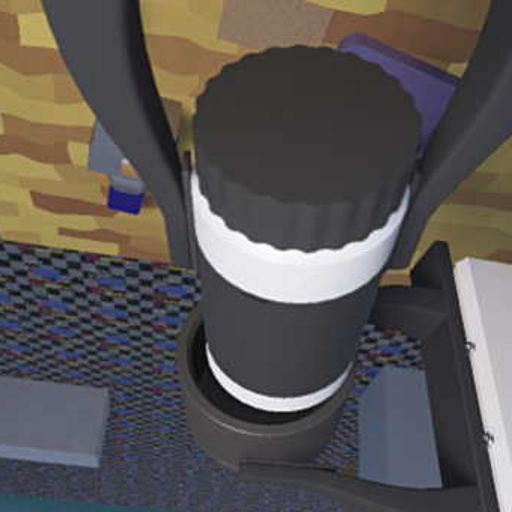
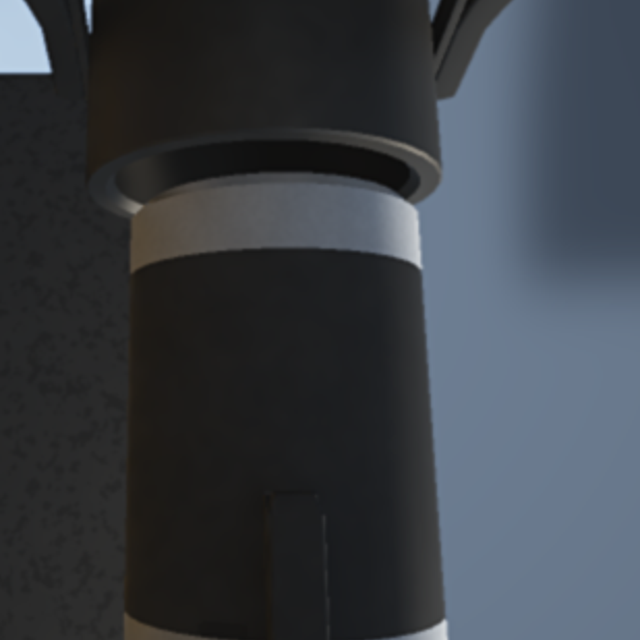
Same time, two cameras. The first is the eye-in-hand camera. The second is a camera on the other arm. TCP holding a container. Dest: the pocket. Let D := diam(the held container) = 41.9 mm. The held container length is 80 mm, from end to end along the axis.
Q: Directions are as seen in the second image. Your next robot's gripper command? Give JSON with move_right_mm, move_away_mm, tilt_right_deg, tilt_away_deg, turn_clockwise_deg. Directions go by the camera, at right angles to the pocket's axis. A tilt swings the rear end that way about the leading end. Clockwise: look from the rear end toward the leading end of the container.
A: {"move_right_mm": -1.6, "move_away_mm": 3.2, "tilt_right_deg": 0, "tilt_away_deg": 0, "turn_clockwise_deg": 0}
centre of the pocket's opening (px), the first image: [267, 349]
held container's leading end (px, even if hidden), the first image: [279, 347]
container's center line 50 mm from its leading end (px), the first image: [293, 233]
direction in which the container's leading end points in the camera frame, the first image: [-0.01, 0.47, 0.88]
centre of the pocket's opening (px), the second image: [260, 192]
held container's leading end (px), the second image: [271, 211]
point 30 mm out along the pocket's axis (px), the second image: [265, 390]
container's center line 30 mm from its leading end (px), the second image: [277, 417]
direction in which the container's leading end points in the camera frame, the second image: [0.00, -0.97, 0.25]
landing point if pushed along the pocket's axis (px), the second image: [271, 186]
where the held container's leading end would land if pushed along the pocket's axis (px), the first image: [278, 353]
